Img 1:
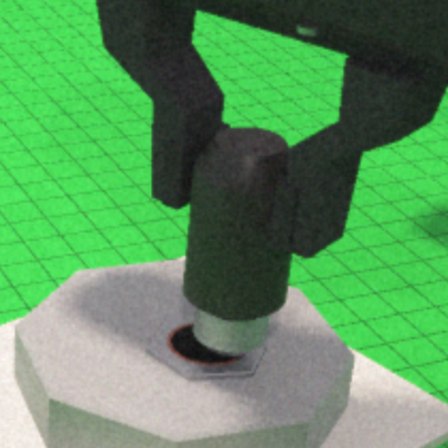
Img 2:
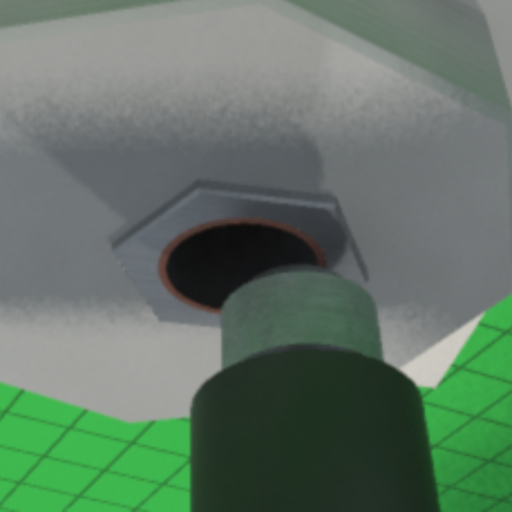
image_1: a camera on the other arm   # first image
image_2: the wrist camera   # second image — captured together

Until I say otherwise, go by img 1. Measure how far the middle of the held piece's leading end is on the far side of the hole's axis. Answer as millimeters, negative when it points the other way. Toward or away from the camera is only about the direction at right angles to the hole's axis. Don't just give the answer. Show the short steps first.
Img 1: tip at (228, 341), hole at (207, 343)
Img 2: tip at (297, 295), hole at (242, 268)
Let g be the gap along the axis, d the offset away from img 1's camera, and s the offset to the right in img 1
s ≈ 5.1 mm
In img 1 it looks 0.9 mm out along the axis: 0.85 g + 0.53 d = 0.9
In img 2 it looks 3.2 mm out along the axis: 0.83 g - 0.49 d - 0.27 s = 3.2
Solving: g = 3.3 mm, d = -3.7 mm
Answer: -3.7

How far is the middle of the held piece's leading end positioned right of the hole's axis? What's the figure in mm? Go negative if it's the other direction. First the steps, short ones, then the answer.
Tip at (228, 341), hole at (207, 343)
Gap along the axis ≈ 3.4 mm
Pushed straight in, it lands at (227, 353)
Its miss has a component of 21.0 px right
Scale that way ≈ 4.09 px/mm
Offset = 21.0 / 4.09 = 5.1 mm
Answer: 5.1
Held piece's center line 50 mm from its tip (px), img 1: (249, 154)
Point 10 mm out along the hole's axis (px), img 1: (211, 308)
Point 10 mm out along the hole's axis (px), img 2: (244, 345)
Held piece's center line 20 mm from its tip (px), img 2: (310, 466)
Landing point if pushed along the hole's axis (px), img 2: (295, 270)

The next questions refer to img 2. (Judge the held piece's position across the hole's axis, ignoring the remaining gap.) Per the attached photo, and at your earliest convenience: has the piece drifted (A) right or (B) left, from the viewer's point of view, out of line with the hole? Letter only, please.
A

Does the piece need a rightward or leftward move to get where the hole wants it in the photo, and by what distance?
Leftward, 6.3 mm
